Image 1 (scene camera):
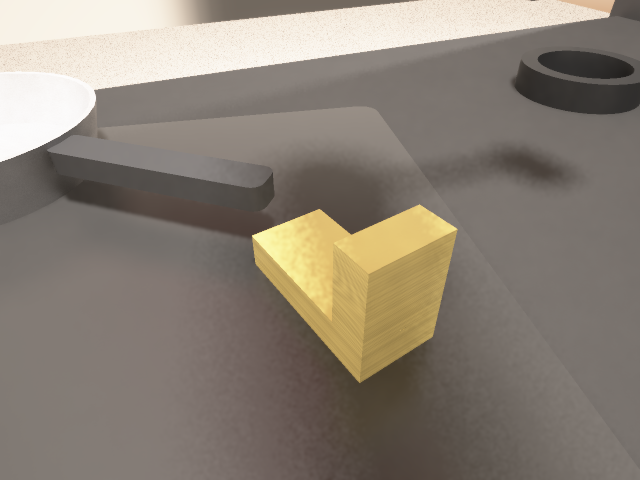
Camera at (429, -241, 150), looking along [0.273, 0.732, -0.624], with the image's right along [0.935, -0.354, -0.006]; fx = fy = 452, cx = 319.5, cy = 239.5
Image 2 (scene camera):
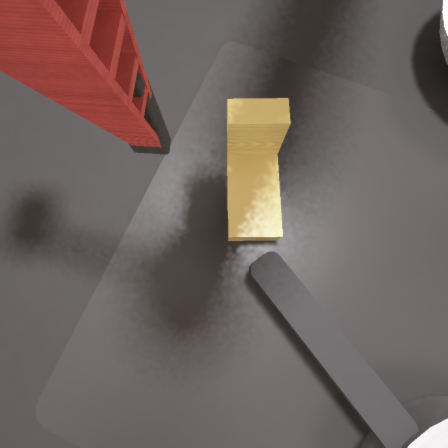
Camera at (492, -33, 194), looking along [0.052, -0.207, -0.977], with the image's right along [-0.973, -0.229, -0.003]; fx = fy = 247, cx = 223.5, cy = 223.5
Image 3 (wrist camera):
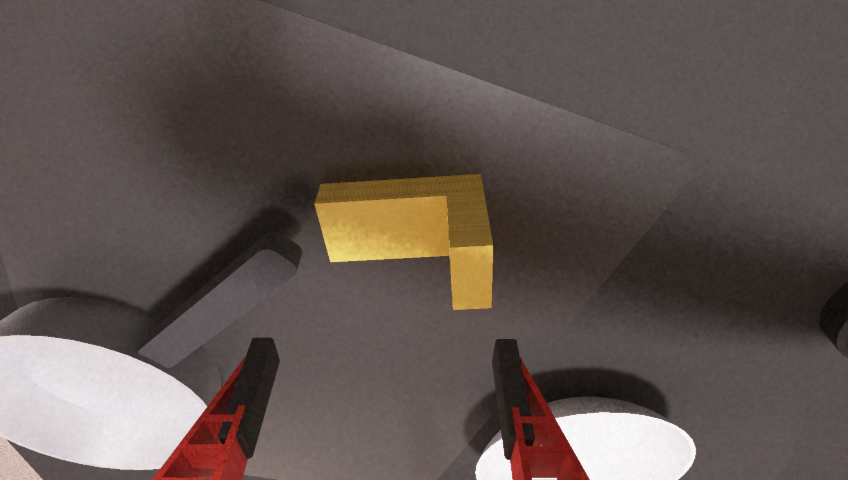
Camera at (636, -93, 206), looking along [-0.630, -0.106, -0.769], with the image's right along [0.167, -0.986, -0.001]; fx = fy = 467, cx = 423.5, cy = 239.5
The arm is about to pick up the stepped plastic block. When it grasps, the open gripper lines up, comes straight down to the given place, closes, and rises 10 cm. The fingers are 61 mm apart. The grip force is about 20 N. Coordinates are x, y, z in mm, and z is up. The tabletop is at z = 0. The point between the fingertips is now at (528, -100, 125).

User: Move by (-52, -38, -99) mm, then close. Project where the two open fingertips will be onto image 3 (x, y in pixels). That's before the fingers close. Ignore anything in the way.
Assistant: (400, 262) and (516, 263)

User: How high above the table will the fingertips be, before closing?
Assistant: 26 mm

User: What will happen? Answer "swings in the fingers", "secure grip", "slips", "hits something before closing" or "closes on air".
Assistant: secure grip

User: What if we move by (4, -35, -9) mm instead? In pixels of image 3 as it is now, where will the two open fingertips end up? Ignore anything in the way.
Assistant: (402, 329) and (605, 330)

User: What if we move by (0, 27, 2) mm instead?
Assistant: (173, 345) and (397, 346)

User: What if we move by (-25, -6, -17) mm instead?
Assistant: (309, 354) and (486, 356)
